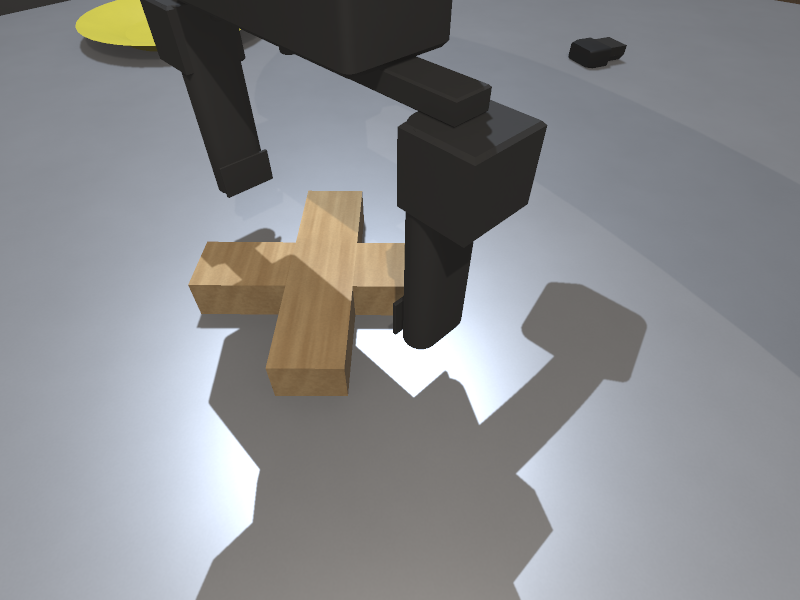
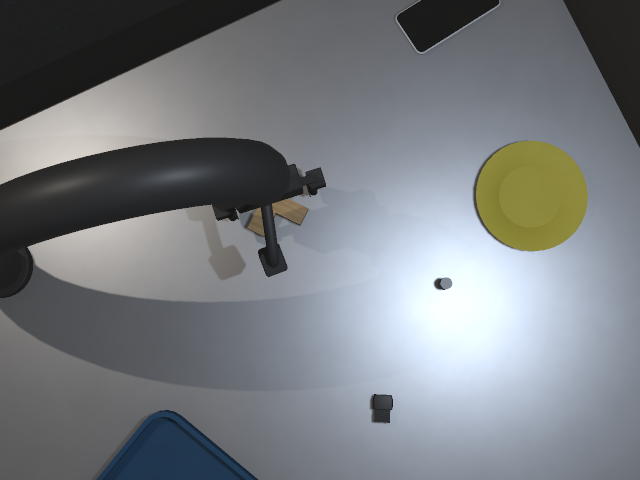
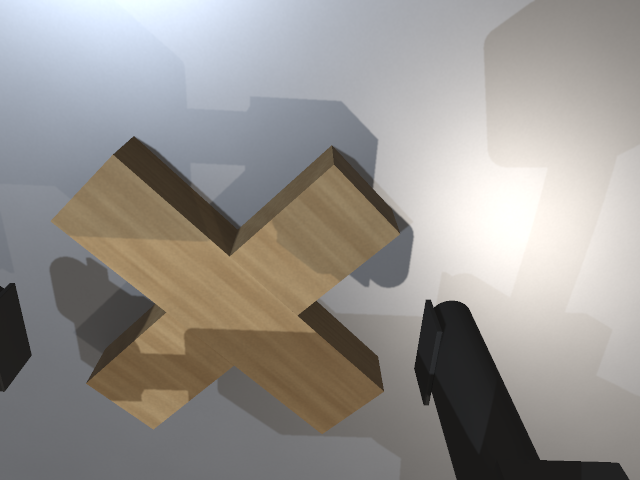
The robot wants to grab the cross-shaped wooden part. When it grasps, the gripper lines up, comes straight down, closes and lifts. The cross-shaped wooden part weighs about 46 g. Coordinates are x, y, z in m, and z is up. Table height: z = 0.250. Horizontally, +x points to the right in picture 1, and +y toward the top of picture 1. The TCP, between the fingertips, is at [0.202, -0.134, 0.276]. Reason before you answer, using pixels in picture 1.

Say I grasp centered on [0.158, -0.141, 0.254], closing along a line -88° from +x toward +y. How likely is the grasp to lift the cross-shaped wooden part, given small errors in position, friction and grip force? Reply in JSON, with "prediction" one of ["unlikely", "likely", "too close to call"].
Open fingertips: [244, 218] and [185, 404]
Their height above the table: 0.004 m
Way in: clear.
The fingers overlap it by 0.013 m from their tips.
Width at the pads: 0.026 m
Once gripped, the pads press on it head-on.
Weight: about 46 g
Center of mass: [325, 278], 0.043 m horizontally from the middle of where it's gripped
The pads can hold that.
Answer: {"prediction": "likely"}
